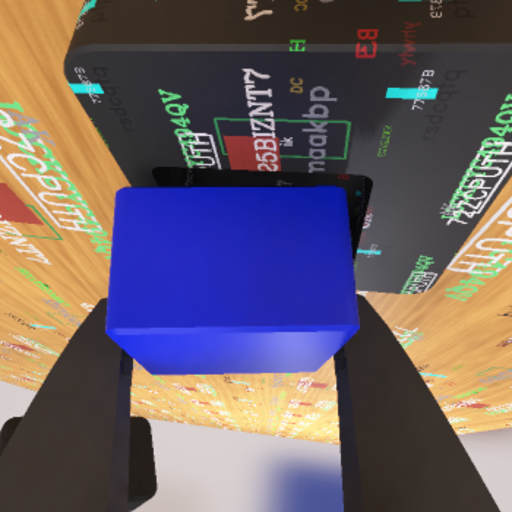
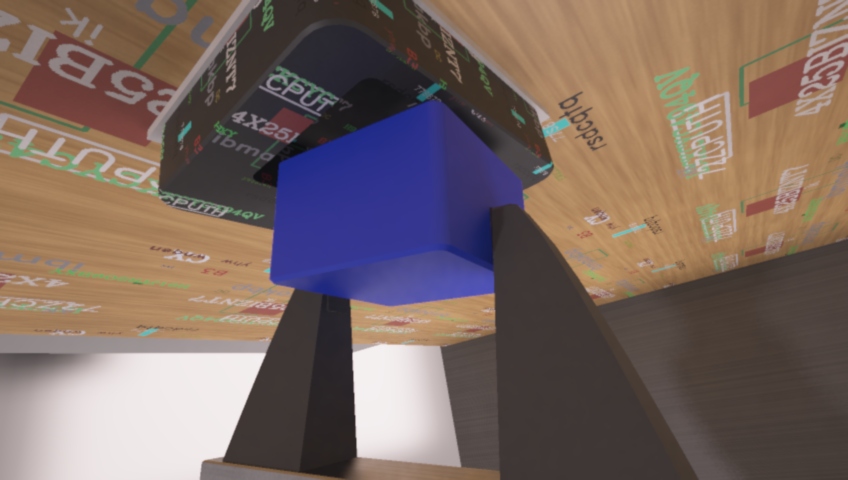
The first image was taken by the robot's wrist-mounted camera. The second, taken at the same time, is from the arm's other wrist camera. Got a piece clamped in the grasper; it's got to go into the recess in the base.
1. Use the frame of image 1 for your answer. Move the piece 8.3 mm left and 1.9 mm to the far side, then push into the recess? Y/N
No. That move goes the wrong way. Tilt the piece's back end 9° left, pivoting on its leading end. Twist it 8° counterclockwise, as seen from its back end. Shift the piece 8.3 mm right and 1.9 mm to the far side. Then slide it straight in.
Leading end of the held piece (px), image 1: [232, 236]
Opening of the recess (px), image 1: [266, 227]
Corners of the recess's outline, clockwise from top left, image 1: [147, 165], [375, 175], [352, 272], [197, 260]
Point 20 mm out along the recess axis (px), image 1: [256, 299]
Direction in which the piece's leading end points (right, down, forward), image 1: [-0.02, -0.95, 0.30]
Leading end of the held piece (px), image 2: [407, 171]
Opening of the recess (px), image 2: [376, 165]
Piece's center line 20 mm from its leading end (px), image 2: [408, 243]
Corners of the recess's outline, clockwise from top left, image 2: [248, 179], [368, 73], [495, 152], [380, 218]
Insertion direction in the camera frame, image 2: [-0.16, -0.91, 0.37]
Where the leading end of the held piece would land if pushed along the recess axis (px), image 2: [404, 156]
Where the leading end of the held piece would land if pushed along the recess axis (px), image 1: [235, 219]
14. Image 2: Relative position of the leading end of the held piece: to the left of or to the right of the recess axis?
Right
